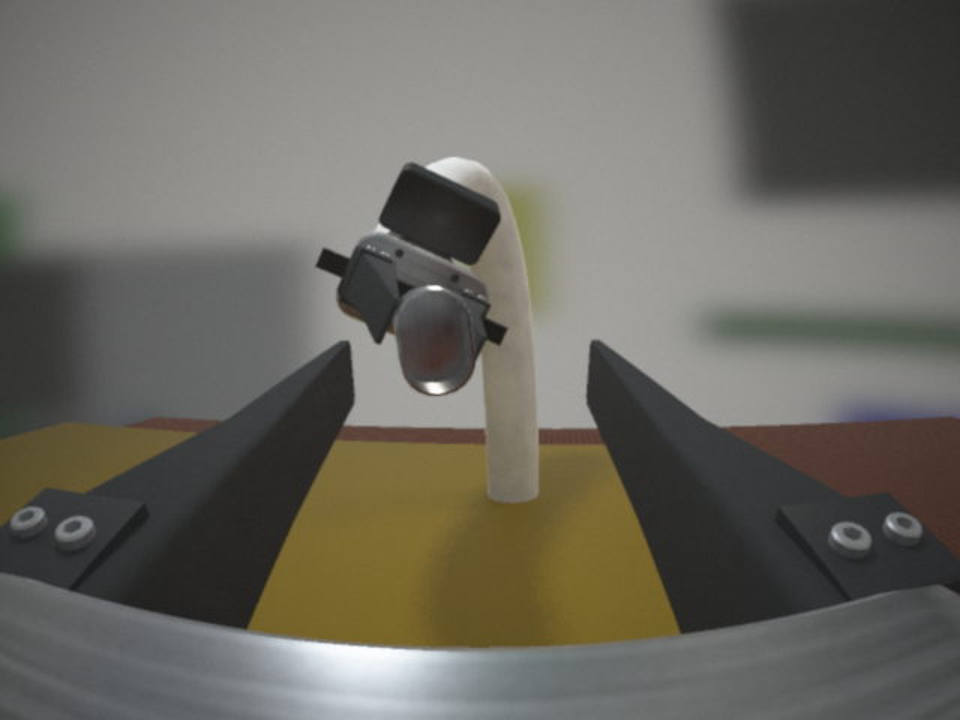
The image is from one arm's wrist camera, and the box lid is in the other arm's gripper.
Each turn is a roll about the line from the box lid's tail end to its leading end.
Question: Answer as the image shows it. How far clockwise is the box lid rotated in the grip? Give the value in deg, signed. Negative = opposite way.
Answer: -32
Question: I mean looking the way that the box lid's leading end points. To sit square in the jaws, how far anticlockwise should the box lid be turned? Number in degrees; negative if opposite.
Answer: +32
